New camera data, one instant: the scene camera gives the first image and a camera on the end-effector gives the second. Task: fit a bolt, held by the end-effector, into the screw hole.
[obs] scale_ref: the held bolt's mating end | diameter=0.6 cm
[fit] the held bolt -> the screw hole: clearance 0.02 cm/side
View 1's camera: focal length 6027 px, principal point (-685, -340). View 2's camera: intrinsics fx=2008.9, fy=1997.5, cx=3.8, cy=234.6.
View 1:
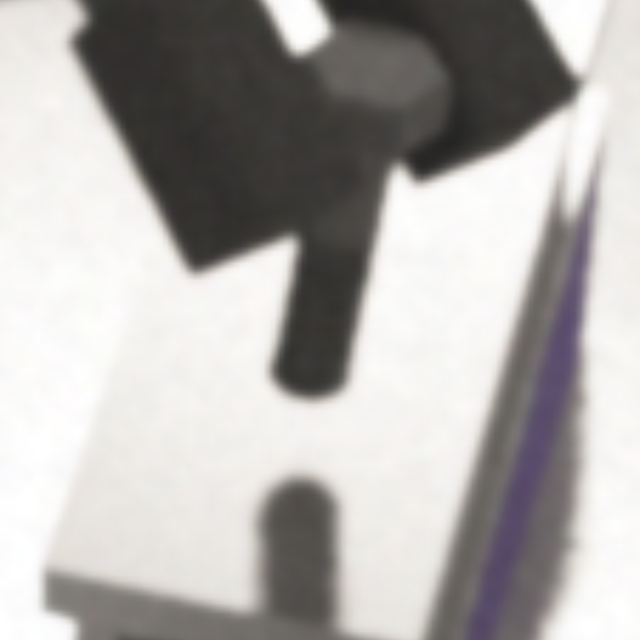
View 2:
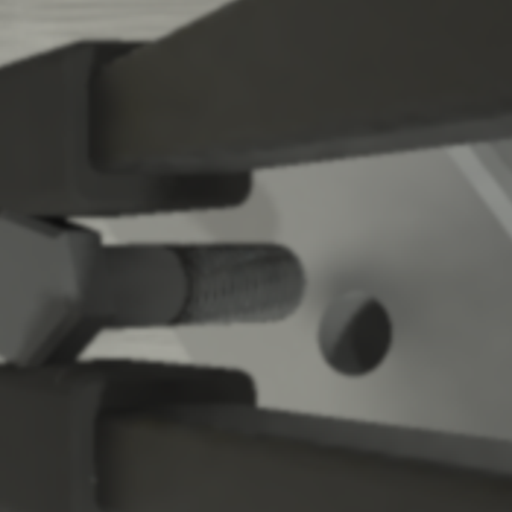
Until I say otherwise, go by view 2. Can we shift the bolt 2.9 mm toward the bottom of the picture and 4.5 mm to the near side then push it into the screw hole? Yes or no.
No. Tilt the bolt's rear end 7° toward the top of the picture, pivoting on its tip. Then make that move, and slide it straight in.
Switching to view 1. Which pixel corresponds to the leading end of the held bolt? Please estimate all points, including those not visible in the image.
(308, 376)
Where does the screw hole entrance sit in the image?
(309, 372)
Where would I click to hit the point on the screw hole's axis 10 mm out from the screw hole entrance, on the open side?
(315, 272)
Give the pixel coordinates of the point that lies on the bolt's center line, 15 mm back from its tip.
(342, 219)
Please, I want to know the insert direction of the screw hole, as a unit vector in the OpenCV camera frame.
[0.06, 0.78, 0.62]
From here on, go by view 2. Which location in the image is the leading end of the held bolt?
(275, 282)
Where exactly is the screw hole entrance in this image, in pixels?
(354, 334)
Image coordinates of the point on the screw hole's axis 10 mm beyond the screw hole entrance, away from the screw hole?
(283, 323)
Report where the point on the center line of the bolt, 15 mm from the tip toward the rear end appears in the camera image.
(150, 285)
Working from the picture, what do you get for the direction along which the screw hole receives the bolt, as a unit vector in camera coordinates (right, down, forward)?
[0.64, 0.12, 0.76]
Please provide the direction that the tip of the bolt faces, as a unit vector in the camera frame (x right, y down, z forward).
[0.67, 0.00, 0.74]
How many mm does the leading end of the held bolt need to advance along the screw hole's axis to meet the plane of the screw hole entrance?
5.0 mm
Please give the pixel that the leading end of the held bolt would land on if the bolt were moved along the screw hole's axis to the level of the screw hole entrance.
(310, 288)
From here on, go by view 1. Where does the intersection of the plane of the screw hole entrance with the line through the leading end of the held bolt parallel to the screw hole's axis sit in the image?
(305, 425)
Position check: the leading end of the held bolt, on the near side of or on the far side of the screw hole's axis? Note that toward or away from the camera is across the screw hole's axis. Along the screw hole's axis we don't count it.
near side
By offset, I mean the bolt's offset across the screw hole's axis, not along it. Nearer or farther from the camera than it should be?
nearer
